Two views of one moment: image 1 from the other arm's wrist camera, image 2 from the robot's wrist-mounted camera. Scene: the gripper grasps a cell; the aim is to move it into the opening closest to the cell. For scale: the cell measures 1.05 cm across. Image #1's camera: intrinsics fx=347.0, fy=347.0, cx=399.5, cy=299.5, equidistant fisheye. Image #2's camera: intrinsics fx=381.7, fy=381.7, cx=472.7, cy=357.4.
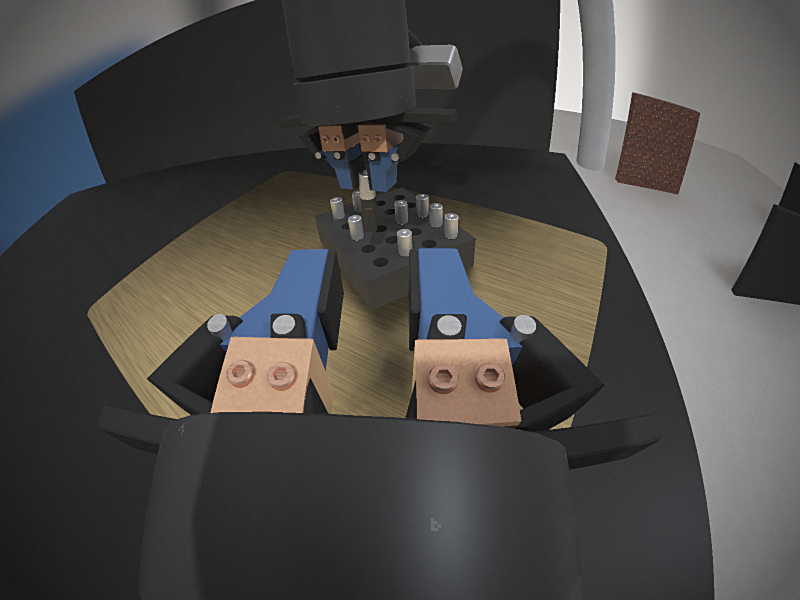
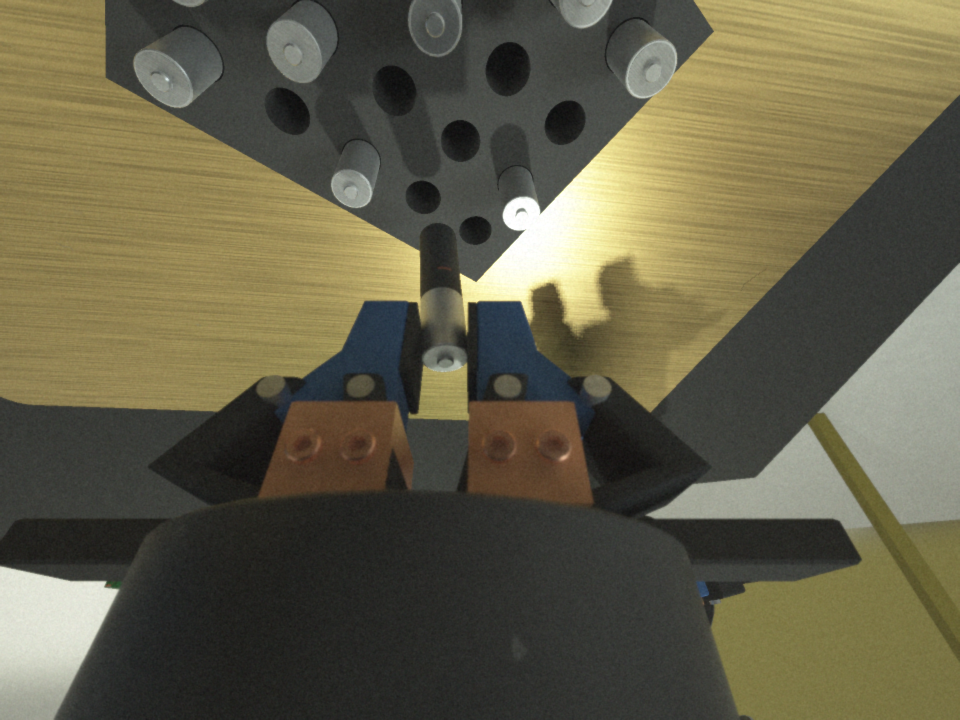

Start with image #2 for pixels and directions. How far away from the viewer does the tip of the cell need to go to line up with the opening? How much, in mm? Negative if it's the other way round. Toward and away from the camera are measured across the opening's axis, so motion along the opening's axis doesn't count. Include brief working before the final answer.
Image #2: tip at (437, 238), opening at (423, 197)
Image #1: tip at (370, 228), opening at (368, 248)
Let g be the gap along the axis, d the offset away from image #2's camera, and s the offset to the right in image #2
s ≈ 5.2 mm
In image #2 it looks 10.1 mm out along the axis: 0.49 g + 0.87 d - 0.03 s = 10.1
In image #1 it looks 13.9 mm out along the axis: 0.83 g - 0.42 d - 0.37 s = 13.9
Solving: g = 19.5 mm, d = 0.8 mm
Answer: -0.8
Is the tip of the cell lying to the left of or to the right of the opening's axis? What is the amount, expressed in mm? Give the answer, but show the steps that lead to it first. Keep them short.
Tip at (437, 238), opening at (423, 197)
Gap along the axis ≈ 19.5 mm
Pushed straight in, it lands at (439, 202)
Its miss has a component of 16.6 px to the right
Scale that way ≈ 3.18 px/mm
Offset = 16.6 / 3.18 = 5.2 mm
Answer: right, 5.2 mm
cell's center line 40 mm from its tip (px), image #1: (366, 178)
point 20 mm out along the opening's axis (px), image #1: (365, 226)
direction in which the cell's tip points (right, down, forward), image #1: [0.01, 0.71, 0.71]
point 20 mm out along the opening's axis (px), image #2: (419, 235)
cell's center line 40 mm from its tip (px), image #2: (444, 345)
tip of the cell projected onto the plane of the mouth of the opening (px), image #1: (373, 250)
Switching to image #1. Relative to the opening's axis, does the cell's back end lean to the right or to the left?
right
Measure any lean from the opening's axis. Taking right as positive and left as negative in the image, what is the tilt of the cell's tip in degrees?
-3°
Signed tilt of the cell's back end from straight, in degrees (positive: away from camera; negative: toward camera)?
-2°
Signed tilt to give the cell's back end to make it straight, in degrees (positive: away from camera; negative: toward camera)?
+2°
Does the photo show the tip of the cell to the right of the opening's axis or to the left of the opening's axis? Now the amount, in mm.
right, 3.5 mm
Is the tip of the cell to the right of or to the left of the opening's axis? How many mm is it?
right, 3.5 mm
